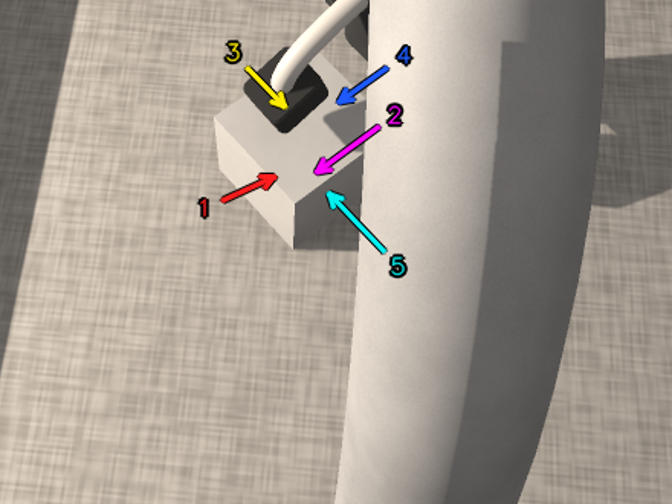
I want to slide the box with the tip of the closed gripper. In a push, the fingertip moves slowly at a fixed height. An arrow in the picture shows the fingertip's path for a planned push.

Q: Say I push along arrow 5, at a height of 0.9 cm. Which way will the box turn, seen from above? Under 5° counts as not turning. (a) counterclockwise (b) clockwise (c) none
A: c
